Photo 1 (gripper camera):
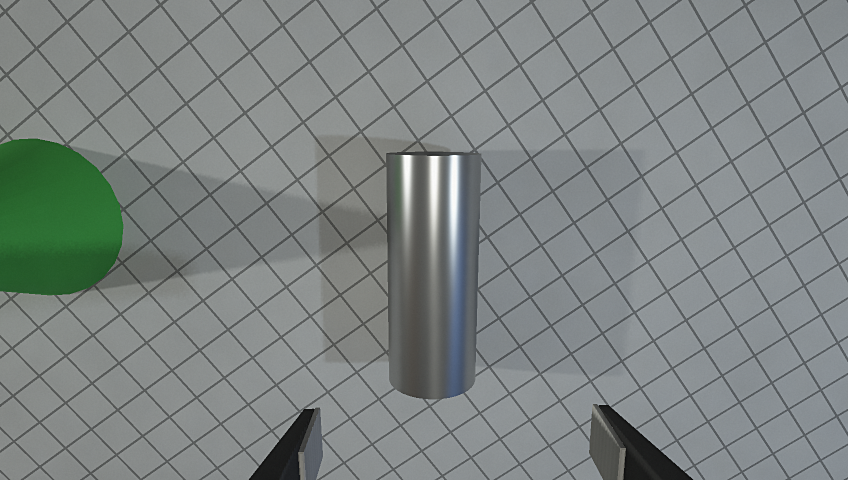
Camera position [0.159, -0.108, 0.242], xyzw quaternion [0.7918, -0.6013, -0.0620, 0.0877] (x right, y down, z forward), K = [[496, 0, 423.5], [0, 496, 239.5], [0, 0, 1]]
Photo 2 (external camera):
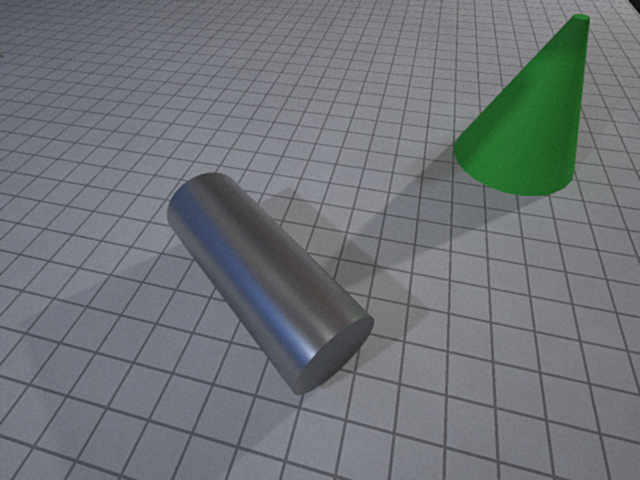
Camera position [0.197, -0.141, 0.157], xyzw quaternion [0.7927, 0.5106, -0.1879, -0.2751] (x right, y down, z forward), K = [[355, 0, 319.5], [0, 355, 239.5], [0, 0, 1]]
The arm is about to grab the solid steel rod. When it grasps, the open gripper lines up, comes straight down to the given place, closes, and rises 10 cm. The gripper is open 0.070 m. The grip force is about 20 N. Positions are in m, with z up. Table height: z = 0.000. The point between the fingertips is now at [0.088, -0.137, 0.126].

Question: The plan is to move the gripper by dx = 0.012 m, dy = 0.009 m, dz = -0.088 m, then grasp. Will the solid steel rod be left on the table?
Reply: Yes.

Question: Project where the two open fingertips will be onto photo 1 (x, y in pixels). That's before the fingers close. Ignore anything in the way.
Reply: [347, 281] and [511, 279]

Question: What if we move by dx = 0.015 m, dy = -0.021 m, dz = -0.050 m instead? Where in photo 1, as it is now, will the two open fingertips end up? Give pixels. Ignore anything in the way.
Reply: [417, 325] and [614, 323]
